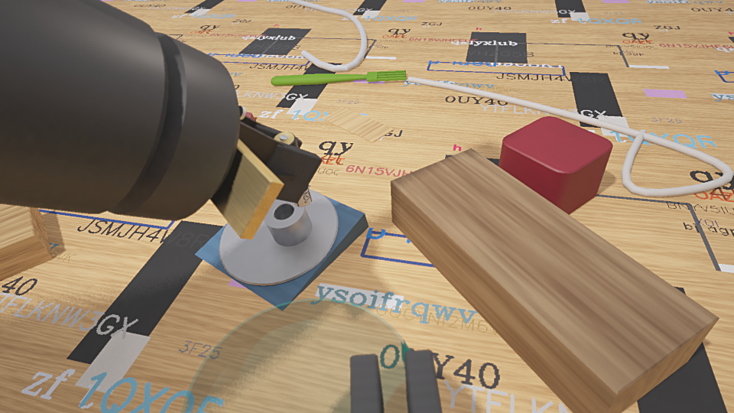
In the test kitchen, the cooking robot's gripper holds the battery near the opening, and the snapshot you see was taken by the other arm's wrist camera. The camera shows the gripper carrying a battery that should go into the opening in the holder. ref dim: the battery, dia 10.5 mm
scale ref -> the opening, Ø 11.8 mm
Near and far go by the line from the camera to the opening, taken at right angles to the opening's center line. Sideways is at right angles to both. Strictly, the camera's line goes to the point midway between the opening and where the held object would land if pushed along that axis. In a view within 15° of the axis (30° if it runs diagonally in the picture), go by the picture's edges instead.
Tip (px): [303, 199]
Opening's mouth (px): [283, 211]
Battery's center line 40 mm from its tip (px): [285, 145]
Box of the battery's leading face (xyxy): [293, 192, 312, 207]
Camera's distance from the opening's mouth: 25.4 cm
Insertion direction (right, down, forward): [0.17, 0.65, 0.74]
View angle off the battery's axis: 41.4 deg
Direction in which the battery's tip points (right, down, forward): [0.09, 0.62, 0.78]
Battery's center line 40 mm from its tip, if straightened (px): [279, 143]
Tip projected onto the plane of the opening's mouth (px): [308, 213]

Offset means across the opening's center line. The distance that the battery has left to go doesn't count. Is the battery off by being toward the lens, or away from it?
Toward the lens, 9 mm.

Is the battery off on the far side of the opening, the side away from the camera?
No

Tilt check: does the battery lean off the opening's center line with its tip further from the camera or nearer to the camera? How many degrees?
Further, 4.6 deg

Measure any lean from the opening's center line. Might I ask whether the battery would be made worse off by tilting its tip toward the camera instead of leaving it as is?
No

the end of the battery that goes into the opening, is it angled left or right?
left

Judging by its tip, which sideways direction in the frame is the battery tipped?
Left
